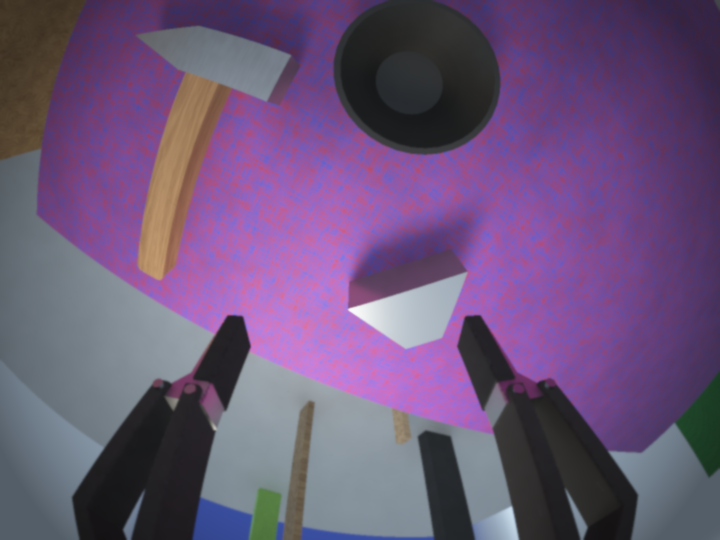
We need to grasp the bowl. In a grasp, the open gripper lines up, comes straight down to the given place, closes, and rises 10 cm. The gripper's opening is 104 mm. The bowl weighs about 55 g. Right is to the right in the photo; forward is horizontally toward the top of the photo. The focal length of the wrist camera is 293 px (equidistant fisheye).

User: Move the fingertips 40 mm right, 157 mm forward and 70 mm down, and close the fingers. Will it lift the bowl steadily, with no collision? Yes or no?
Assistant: No
